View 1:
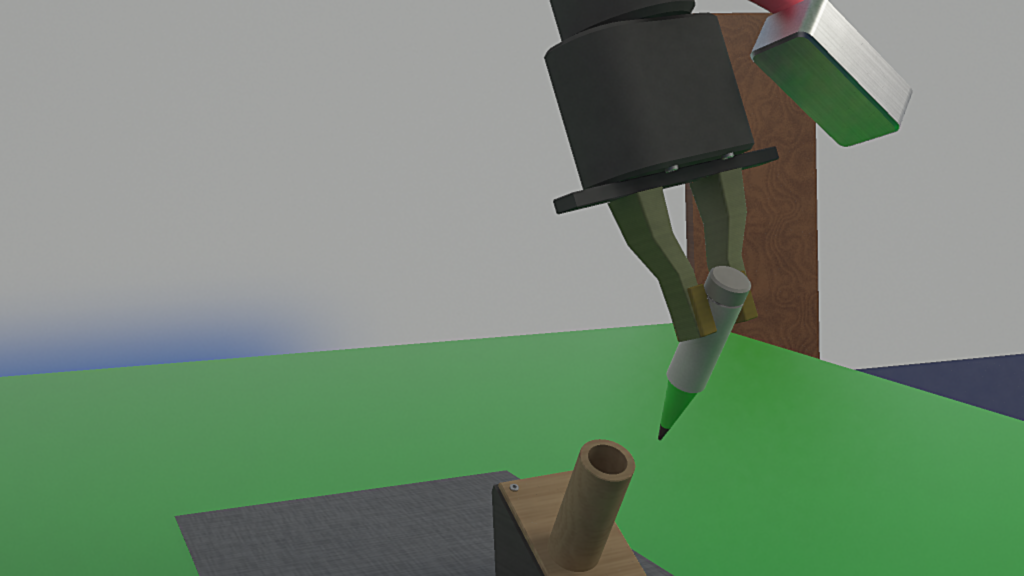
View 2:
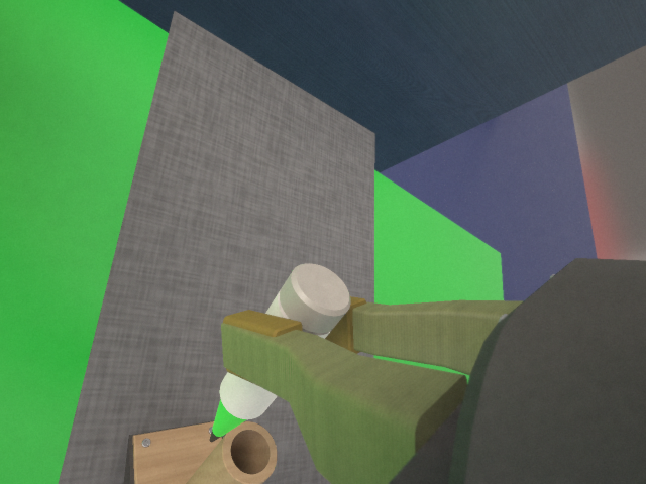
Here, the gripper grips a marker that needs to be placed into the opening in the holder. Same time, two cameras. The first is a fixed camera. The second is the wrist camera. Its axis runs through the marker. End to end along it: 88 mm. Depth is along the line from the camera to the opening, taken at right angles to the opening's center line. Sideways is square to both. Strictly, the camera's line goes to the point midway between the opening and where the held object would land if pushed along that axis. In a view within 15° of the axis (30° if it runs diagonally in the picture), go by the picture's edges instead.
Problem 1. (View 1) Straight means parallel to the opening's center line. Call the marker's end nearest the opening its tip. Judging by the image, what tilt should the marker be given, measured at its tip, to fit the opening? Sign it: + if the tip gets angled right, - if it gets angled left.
2°

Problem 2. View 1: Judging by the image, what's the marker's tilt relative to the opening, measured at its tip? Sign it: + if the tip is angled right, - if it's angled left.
-2°

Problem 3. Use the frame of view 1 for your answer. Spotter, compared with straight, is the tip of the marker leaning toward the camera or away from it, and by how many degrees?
Toward the camera, 3°

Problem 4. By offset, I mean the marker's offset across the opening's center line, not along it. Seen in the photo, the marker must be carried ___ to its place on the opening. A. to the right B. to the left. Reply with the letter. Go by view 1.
B

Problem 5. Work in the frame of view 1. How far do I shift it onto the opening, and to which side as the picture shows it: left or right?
17.7 mm to the left

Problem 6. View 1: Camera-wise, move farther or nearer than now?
Nearer

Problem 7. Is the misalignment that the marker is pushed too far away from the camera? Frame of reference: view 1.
Yes

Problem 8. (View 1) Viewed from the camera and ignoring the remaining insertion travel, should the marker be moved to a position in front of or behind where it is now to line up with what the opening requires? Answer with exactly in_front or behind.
in_front
